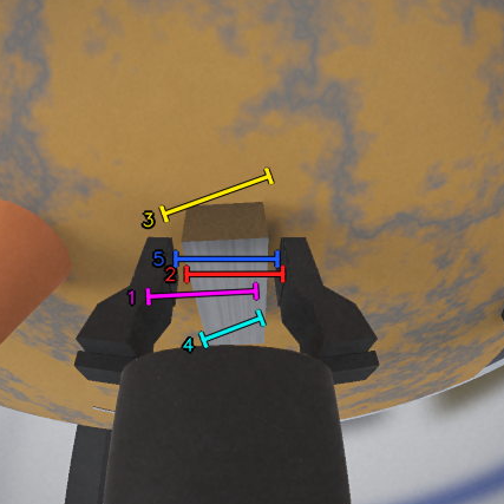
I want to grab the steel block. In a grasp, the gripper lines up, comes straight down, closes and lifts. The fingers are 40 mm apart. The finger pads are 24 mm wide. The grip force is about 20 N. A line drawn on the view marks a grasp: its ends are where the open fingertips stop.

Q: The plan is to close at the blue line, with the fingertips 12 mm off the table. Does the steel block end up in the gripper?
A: Yes.
